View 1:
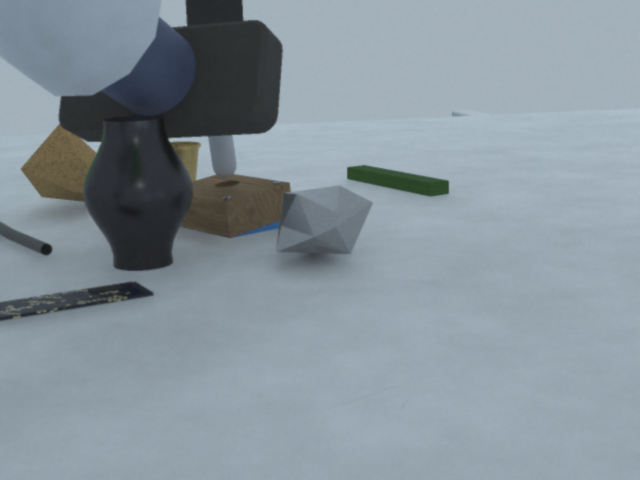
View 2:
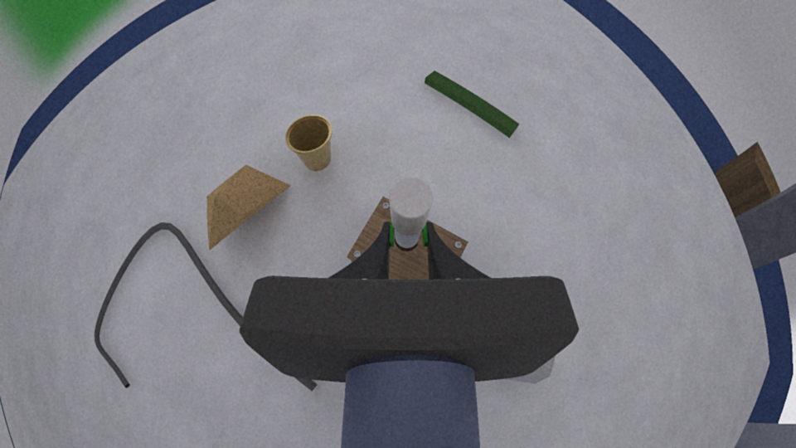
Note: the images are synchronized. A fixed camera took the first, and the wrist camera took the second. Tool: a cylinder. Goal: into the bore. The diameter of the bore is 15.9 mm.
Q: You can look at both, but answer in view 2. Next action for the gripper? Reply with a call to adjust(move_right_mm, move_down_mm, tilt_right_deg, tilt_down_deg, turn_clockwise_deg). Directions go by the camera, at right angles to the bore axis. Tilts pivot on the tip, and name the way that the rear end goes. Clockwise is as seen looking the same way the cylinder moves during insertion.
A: adjust(0.0, 0.1, 0, 0, 0)
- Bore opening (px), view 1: (227, 183)
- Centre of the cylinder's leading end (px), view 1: (226, 177)
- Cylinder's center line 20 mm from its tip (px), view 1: (221, 145)
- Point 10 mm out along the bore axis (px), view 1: (224, 168)
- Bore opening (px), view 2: (406, 239)
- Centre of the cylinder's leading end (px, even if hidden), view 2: (406, 238)
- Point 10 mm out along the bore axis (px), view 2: (406, 236)
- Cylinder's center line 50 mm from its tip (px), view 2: (408, 218)
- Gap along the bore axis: 0.0042 m
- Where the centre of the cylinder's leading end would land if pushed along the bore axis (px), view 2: (406, 239)
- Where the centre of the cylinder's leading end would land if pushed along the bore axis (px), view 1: (227, 183)
